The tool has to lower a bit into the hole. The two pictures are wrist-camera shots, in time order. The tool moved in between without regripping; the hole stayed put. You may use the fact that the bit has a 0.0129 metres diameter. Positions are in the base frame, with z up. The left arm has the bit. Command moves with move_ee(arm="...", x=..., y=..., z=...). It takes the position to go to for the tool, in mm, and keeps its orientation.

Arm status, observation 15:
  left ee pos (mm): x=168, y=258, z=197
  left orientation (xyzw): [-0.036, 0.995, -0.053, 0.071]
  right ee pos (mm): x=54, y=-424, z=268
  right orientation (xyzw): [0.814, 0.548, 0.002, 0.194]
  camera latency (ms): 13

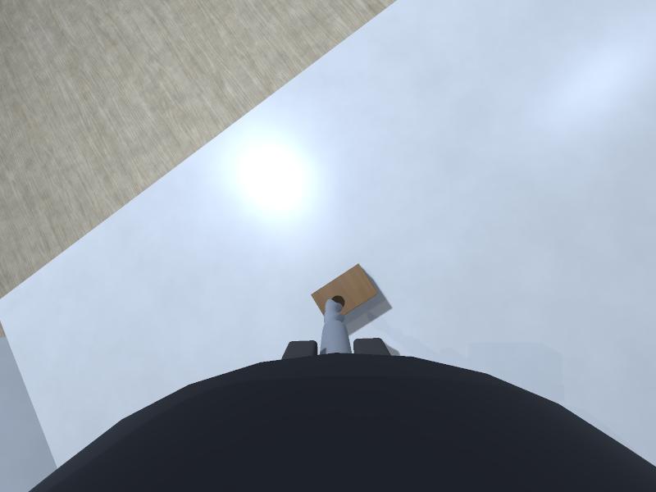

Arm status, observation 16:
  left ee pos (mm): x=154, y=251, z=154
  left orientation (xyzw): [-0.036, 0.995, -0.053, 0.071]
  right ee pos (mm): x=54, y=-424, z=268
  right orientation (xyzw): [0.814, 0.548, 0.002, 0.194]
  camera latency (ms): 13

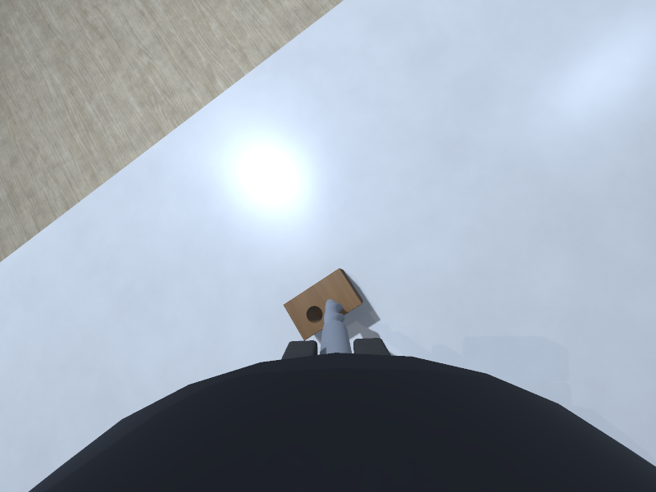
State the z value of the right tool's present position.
268
